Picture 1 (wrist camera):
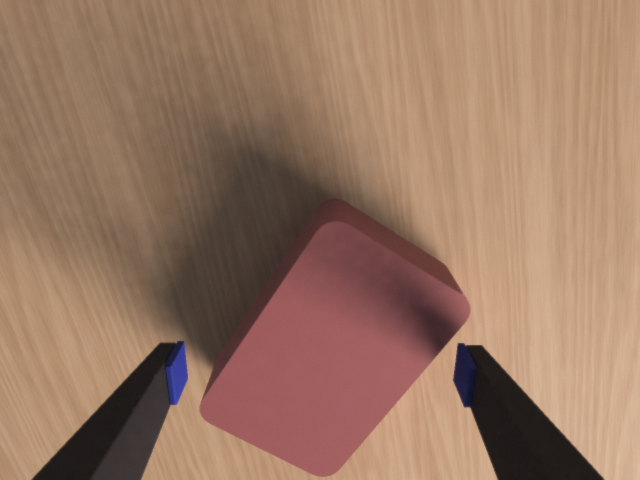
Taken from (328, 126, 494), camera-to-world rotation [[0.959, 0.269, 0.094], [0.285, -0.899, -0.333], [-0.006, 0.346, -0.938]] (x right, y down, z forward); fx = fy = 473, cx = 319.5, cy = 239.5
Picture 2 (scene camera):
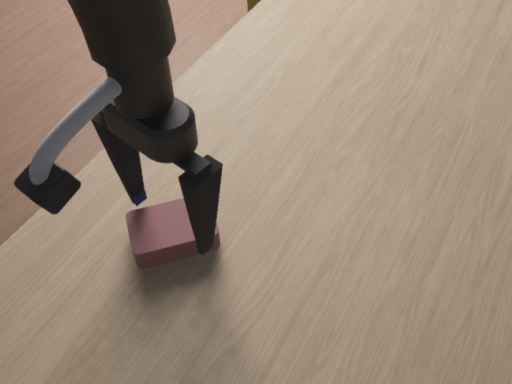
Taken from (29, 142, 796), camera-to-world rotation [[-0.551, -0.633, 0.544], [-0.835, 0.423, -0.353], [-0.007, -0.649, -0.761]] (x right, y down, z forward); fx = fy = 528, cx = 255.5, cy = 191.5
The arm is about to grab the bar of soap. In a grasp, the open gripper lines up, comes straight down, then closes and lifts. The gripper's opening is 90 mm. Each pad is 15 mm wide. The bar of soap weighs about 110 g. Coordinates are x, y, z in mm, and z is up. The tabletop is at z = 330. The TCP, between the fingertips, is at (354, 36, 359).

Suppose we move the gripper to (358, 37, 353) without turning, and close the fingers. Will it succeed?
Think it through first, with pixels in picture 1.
Open fingertips: (204, 350) and (462, 352)
Their height above the table: 23 mm
Way in: clear.
The fingers overlap it by 4 mm from their tips.
Width at the pads: 77 mm
Once gripped, the pads press on it about 25° from head-on.
Weight: about 110 g
Center of mass: (328, 341), 2 mm horizontally from the middle of where it's gripped
The pads can hold that.
Answer: Yes

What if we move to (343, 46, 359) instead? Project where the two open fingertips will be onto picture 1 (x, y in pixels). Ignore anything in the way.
(158, 328) and (433, 330)

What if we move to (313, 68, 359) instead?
(75, 243) and (369, 245)

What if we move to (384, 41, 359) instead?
(276, 370) and (542, 372)

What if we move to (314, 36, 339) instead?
(95, 301) and (340, 303)
